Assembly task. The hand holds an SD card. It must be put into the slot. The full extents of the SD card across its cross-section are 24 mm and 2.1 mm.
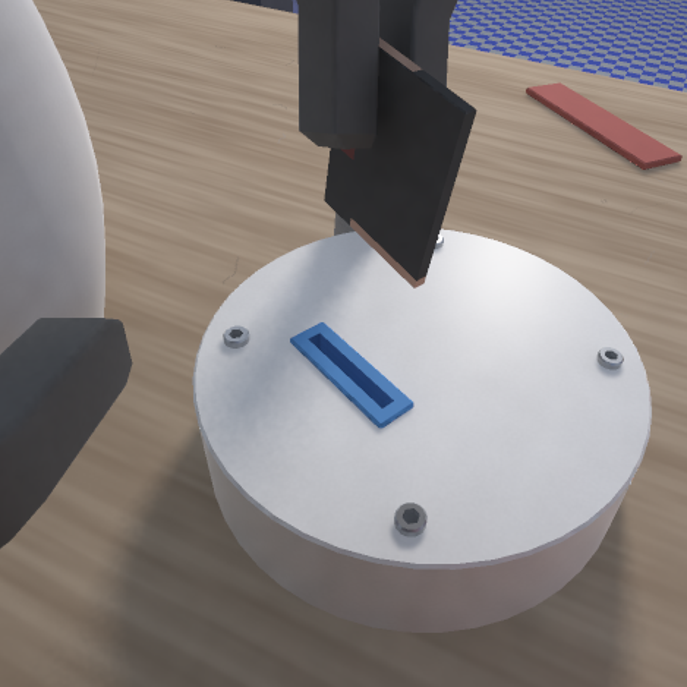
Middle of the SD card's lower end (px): (371, 241)
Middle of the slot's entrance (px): (349, 368)
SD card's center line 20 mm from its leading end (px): (392, 140)
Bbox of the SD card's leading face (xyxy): [323, 197, 423, 289]
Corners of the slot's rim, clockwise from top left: (308, 339), (319, 332), (394, 400), (382, 408)
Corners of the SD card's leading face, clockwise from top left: (323, 201), (333, 197), (423, 284), (414, 289)
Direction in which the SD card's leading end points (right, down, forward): [-0.19, 0.67, 0.72]
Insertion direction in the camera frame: [-0.06, 0.78, 0.63]
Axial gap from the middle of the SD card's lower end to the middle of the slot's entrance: 36.3 mm
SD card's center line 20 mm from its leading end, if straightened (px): (374, 129)
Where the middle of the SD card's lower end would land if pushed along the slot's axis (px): (367, 387)

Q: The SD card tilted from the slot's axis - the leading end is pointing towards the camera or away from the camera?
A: Away

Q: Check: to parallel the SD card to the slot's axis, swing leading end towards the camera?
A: Yes

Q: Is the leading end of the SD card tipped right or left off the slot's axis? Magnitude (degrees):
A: 7° left

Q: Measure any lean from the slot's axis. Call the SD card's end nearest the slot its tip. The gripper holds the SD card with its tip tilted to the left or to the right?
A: The tip is tilted to the left.

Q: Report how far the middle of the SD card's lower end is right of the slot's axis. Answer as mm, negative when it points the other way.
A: 3.8

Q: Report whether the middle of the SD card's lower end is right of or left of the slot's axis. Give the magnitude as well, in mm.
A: 3.8 mm right

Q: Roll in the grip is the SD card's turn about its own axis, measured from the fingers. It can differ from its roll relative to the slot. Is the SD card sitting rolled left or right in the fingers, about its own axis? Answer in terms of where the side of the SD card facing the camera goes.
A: Right

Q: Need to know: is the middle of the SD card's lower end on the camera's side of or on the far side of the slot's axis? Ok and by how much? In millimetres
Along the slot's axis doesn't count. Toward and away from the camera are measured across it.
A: 5.3 mm to the camera's side
